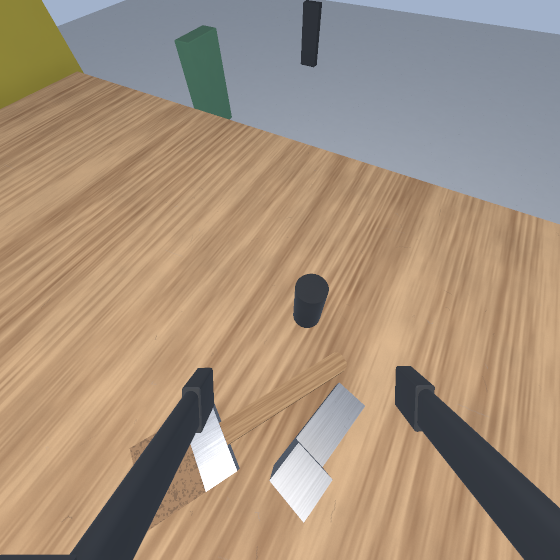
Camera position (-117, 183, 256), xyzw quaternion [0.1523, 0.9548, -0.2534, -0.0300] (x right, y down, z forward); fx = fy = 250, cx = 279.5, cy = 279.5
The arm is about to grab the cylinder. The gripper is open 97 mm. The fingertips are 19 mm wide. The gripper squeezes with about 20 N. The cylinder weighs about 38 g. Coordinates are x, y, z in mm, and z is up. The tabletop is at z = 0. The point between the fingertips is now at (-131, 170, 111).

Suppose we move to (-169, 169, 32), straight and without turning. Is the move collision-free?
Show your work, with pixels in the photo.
Path of the gripper's tip: (303, 386) to (340, 381)
Height above the table: 111 mm to 32 mm
Nothing is in the way.
Answer: Yes.

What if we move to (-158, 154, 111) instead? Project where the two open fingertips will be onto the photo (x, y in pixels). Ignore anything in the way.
(254, 343) and (421, 341)

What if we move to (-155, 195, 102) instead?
(270, 421) and (452, 420)

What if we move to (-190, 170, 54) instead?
(307, 370) and (435, 369)

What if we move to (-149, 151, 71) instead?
(246, 358) and (381, 356)

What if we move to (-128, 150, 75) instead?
(216, 365) and (356, 364)

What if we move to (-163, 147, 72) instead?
(263, 346) and (396, 345)

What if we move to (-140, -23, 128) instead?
(178, 147) and (292, 144)

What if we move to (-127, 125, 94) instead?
(201, 323) and (344, 322)
